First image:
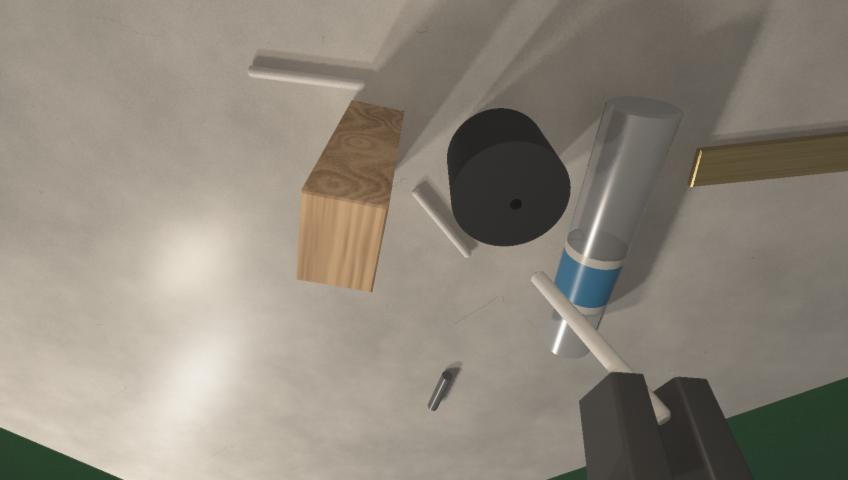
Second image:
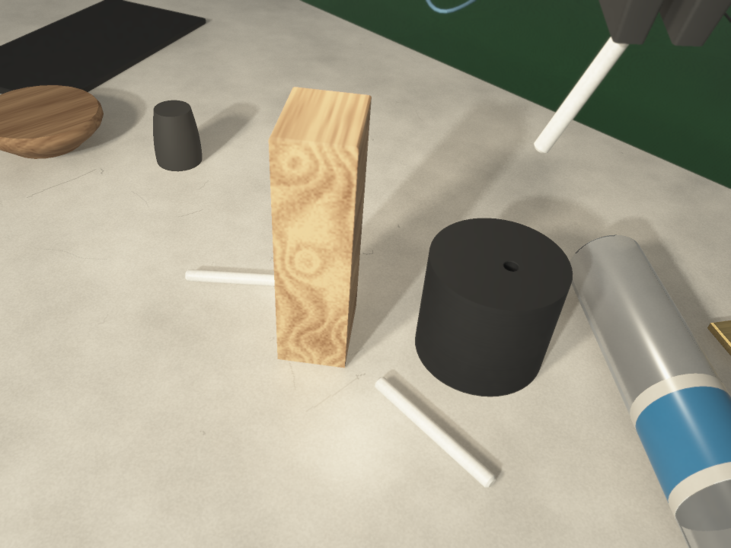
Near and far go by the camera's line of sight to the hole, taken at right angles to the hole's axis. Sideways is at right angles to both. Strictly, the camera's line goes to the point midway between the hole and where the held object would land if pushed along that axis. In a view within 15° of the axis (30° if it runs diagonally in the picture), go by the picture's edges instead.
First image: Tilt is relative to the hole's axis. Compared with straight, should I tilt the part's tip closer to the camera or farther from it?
Farther from the camera.

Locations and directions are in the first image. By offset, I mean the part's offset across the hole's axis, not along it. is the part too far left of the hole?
yes

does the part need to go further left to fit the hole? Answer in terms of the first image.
no

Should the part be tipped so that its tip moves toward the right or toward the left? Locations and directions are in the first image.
Its tip should move toward the right.

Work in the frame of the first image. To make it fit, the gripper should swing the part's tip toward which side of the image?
Right

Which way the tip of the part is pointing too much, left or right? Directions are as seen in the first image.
It points too much to the left.
